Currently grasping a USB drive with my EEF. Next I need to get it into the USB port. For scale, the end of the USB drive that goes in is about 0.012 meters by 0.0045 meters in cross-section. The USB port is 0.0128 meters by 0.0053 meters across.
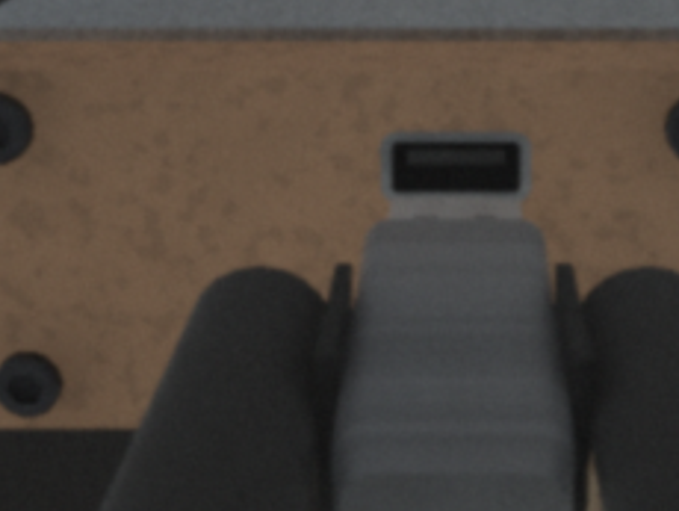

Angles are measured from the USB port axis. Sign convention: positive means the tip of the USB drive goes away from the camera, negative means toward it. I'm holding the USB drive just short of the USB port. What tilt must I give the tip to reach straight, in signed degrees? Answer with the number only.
2
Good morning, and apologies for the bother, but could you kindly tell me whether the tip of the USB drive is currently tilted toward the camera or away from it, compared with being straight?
Toward
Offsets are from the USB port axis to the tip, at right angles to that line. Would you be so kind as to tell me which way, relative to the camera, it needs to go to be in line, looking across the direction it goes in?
Toward the camera
